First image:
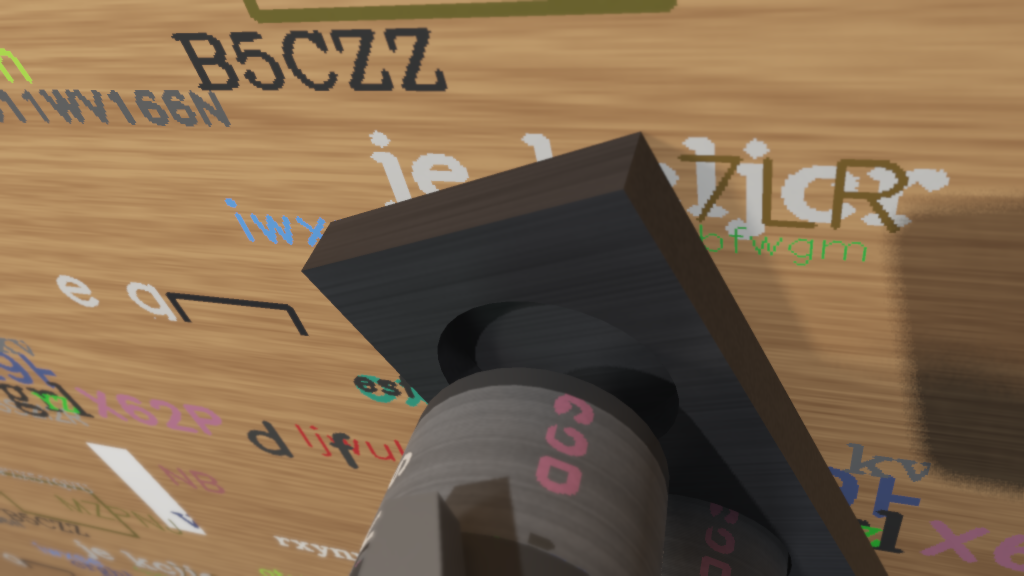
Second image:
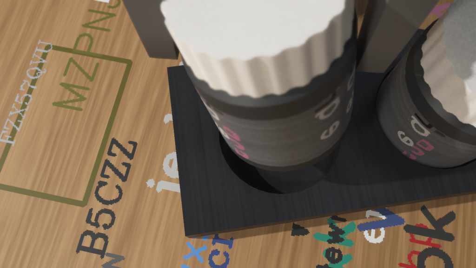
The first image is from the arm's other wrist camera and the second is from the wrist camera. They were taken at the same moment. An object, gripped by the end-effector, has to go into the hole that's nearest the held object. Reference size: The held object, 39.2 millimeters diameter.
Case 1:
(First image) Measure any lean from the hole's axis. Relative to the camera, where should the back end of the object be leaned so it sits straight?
Away from the camera

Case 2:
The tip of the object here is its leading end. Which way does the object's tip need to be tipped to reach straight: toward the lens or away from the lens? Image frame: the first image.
Toward the lens, by 15°.

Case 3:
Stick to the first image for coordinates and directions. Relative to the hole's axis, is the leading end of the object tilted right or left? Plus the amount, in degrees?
Left, 2 degrees

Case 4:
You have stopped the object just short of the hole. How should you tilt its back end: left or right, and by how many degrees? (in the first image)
Left, 2°

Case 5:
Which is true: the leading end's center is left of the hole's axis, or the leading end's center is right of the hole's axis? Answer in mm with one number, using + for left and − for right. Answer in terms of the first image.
-1

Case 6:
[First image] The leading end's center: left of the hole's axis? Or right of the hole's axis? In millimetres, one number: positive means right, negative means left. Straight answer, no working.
1

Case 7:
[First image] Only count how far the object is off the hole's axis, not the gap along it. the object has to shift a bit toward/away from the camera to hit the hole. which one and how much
away, 1 mm

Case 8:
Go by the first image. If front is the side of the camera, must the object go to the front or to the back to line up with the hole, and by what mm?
To the back, 1 mm.
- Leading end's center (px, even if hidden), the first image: (541,459)
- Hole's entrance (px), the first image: (554,384)
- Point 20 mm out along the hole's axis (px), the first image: (521,490)
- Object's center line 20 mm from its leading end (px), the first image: (513,564)
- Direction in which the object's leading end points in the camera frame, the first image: [0.21, -0.55, 0.81]
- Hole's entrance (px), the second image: (279,133)
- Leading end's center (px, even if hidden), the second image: (284,113)
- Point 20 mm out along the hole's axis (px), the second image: (286,111)
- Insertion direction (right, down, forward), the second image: [0.00, 0.31, 0.95]
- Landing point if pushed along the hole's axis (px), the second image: (279,128)
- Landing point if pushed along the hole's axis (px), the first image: (563,384)
